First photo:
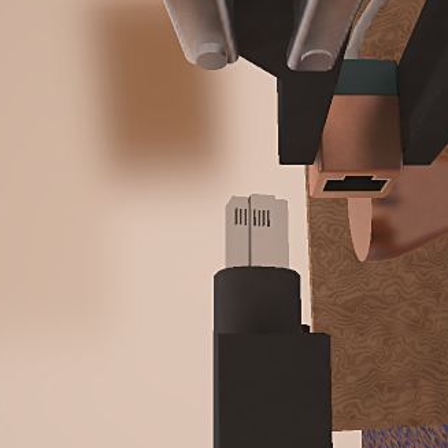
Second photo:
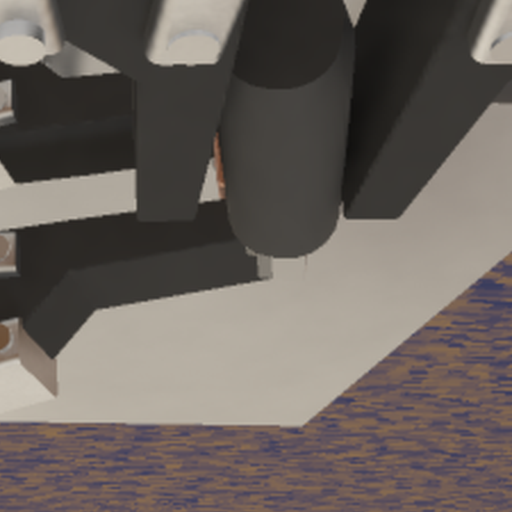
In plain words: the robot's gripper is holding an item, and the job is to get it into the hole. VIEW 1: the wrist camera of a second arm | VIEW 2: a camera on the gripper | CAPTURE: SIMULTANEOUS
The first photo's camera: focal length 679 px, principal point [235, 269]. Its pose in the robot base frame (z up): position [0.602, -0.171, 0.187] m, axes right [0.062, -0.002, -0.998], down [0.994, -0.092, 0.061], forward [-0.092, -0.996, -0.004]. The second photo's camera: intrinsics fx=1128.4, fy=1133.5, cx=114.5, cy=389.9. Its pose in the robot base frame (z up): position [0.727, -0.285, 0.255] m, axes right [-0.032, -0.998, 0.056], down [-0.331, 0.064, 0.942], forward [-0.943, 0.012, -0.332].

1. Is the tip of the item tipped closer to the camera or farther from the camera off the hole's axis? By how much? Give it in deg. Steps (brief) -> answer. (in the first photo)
Tip at [256, 202]
20 mm back along its center line: [257, 298]
If it were straight, that would be at [257, 298]
The difference has a component of 0.0 px closer to the camera
At about 0.95 px/mm, that's 0.0 / 0.95 = 0.0 mm
Its rear end leans asin(0.0 / 20) = 0° that way
Final answer: 0°
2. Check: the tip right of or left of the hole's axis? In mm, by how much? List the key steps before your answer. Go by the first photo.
Tip at [256, 202], hole at [354, 185]
Gap along the axis ≈ 3.1 mm
Pushed straight in, it lands at [256, 188]
Its miss has a component of 98.3 px left
Scale that way ≈ 4.87 px/mm
Offset = 98.3 / 4.87 = 20.2 mm
Final answer: left, 20.2 mm
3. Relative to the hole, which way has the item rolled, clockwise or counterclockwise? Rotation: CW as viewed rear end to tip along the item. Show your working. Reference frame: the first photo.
Across its tip, its midline runs from [228, 200] to [283, 204]
Matched to the hole, that would run from [228, 202] to [284, 202]
So it's rolled about 12° clockwise
Final answer: clockwise
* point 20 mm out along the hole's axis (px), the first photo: [358, 281]
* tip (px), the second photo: [286, 243]
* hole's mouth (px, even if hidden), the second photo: [265, 131]
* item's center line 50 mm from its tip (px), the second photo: [282, 58]
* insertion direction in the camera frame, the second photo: [0.15, 0.26, 0.95]
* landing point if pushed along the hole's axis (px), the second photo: [286, 251]
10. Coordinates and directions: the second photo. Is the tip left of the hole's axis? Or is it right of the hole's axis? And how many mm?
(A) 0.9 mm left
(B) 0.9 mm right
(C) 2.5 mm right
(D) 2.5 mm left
C
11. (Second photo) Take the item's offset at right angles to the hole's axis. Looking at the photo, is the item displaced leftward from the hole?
No
